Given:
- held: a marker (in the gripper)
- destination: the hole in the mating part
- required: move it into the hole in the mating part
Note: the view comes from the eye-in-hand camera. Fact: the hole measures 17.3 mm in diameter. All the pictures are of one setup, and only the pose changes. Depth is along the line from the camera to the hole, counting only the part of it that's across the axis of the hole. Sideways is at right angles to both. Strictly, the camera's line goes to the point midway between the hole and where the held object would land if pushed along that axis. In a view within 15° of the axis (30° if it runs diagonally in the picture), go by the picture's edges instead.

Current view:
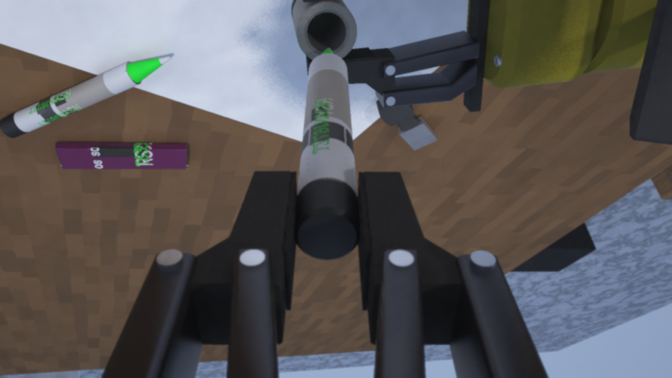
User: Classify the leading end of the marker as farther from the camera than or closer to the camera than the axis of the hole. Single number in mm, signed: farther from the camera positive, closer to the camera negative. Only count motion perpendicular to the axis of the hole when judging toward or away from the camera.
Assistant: +6.6
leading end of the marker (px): (328, 49)
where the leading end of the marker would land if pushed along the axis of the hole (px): (328, 49)
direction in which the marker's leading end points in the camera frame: [-0.01, -0.54, 0.84]

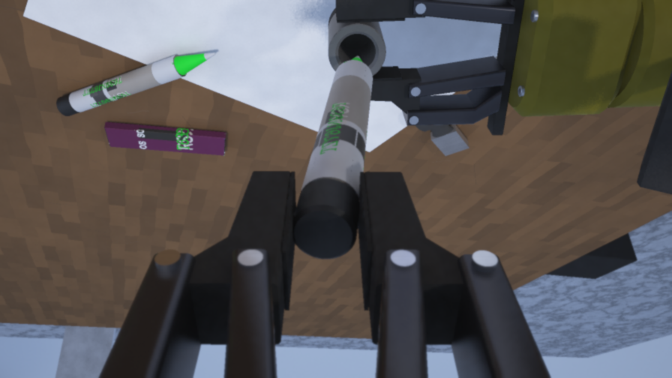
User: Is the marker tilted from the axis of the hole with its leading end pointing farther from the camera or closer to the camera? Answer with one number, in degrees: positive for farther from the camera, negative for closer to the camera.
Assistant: +2.6
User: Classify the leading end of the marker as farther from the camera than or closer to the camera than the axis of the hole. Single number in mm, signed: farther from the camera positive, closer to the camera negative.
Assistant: -0.6
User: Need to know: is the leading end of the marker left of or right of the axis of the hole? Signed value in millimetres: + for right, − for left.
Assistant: 0.0
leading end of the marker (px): (357, 57)
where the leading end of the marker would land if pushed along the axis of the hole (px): (356, 52)
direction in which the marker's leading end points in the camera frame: [0.09, -0.51, 0.85]

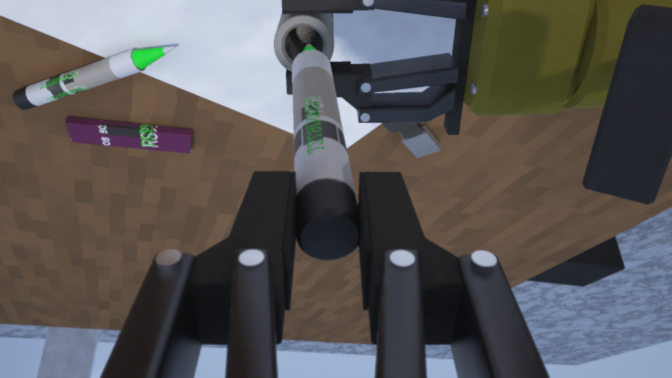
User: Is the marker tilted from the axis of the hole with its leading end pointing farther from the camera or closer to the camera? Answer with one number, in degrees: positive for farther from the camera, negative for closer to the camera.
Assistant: -0.8
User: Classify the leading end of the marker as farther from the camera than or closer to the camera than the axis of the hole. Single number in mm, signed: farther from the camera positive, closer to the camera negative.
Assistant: -0.8
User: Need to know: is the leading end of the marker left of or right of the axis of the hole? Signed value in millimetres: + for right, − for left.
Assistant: +2.1
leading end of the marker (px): (308, 45)
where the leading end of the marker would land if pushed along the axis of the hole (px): (308, 45)
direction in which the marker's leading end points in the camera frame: [-0.08, -0.55, 0.83]

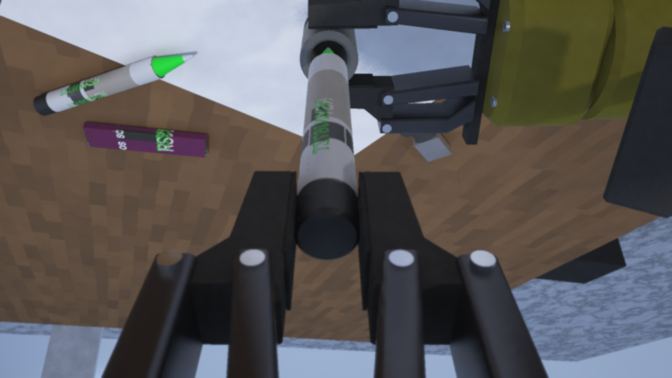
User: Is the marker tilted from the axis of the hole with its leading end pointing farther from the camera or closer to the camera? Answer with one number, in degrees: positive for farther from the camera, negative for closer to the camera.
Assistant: 0.0
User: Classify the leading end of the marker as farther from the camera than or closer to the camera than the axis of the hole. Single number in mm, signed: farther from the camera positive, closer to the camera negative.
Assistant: -6.0
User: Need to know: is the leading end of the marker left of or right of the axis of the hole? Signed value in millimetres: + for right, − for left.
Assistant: -0.3
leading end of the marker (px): (328, 49)
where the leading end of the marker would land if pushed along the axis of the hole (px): (328, 47)
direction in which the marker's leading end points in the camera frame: [-0.01, -0.54, 0.84]

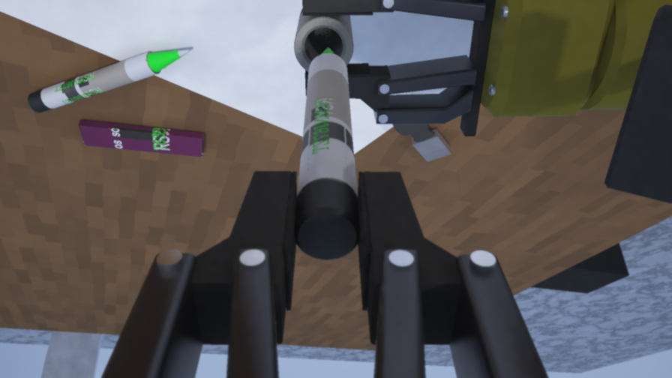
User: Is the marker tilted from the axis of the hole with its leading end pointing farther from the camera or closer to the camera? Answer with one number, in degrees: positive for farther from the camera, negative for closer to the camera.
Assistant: -1.1
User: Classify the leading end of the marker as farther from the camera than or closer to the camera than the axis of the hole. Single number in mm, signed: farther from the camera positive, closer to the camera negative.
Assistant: +0.2
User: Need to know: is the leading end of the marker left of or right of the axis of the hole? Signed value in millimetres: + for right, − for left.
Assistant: +2.0
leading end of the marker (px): (328, 49)
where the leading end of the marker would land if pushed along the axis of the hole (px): (328, 48)
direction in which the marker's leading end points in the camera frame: [-0.01, -0.54, 0.84]

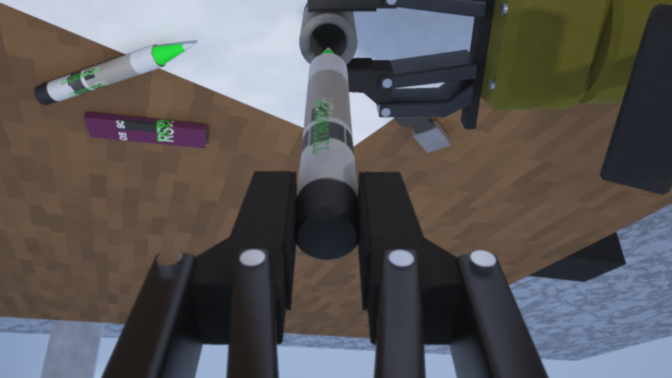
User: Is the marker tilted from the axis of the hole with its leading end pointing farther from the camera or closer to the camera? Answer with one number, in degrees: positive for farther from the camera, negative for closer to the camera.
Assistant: 0.0
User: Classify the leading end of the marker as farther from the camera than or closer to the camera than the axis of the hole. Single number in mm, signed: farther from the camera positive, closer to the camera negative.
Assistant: 0.0
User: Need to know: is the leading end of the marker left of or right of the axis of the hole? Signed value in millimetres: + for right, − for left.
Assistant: 0.0
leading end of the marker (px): (328, 49)
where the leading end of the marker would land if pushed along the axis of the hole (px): (328, 43)
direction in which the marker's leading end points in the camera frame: [-0.01, -0.54, 0.84]

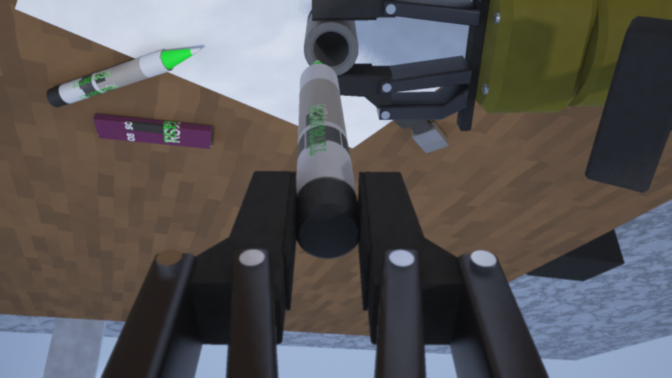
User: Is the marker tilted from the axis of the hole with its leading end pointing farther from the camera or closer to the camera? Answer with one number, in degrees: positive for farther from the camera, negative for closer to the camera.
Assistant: +2.8
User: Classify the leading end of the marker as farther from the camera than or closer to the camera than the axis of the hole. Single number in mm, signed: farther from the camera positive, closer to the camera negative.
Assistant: -1.4
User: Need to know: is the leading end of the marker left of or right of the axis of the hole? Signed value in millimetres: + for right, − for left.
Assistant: -6.2
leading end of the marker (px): (317, 61)
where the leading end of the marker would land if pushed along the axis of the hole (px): (318, 46)
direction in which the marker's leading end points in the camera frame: [-0.05, -0.50, 0.87]

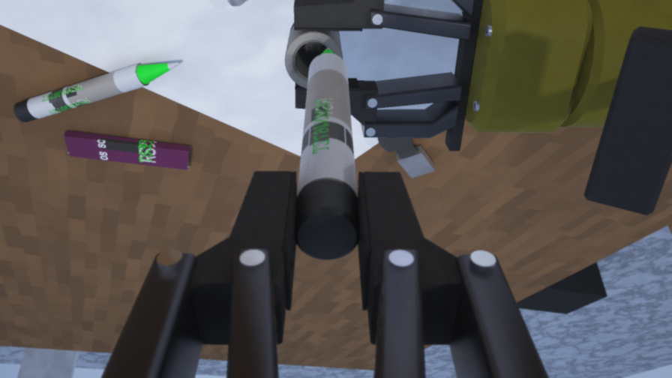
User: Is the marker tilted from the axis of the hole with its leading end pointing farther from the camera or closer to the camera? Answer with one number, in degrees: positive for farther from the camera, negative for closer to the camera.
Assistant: -3.2
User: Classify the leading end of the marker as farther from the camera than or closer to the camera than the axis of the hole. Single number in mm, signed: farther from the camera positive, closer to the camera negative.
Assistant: -6.8
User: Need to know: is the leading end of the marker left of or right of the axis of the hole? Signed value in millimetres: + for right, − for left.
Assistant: +6.5
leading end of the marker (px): (328, 49)
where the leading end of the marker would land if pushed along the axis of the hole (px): (328, 46)
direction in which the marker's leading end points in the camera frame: [-0.01, -0.54, 0.84]
